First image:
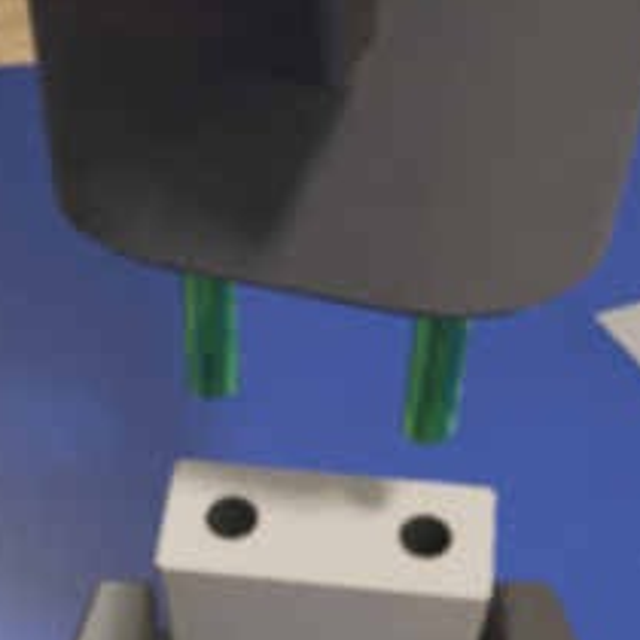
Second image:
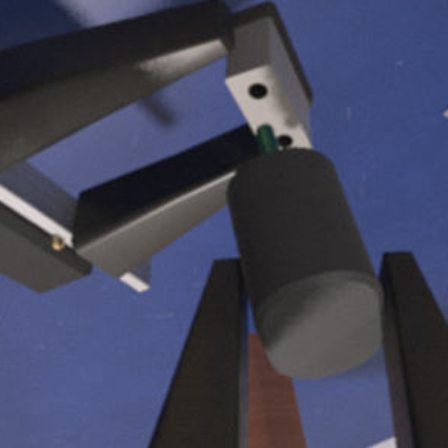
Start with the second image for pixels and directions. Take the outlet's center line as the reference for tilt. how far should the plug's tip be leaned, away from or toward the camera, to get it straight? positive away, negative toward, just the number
-4°
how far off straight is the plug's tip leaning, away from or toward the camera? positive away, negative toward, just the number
+4°
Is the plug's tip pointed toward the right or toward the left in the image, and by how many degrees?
Toward the left, 11°
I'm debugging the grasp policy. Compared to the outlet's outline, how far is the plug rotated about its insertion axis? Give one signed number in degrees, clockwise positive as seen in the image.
11°
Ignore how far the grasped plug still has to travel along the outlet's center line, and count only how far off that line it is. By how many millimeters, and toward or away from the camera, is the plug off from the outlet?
1.6 mm toward the camera.
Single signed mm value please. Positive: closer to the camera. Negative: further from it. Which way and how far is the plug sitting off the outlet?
1.6
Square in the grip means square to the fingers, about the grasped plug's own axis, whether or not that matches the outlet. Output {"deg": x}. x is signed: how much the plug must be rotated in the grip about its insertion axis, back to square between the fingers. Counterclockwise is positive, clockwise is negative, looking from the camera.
{"deg": -9}
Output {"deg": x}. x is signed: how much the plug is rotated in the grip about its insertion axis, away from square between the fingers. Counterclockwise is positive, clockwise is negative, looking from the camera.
{"deg": 9}
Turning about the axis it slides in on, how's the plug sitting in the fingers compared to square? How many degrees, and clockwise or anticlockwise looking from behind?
9 degrees anticlockwise
